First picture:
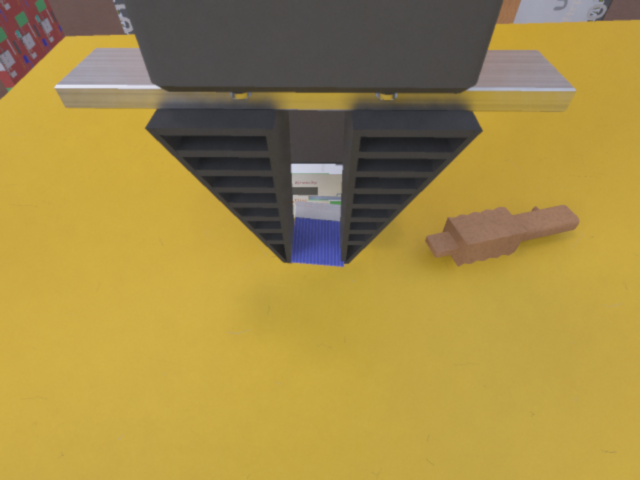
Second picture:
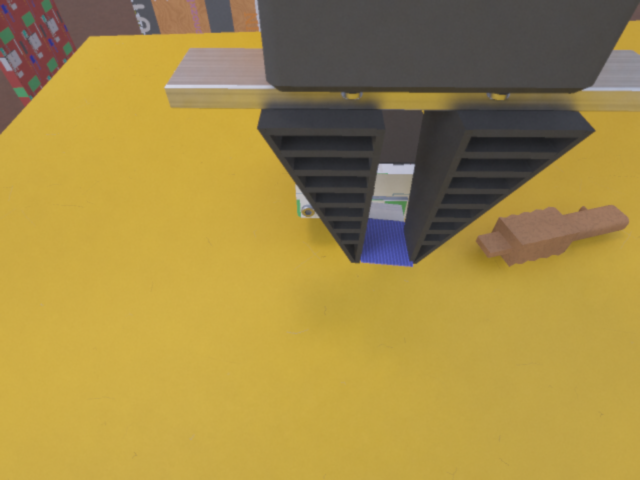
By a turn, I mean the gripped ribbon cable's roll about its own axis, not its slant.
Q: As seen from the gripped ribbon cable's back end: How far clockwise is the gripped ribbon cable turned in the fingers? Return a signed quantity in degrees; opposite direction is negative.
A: 7
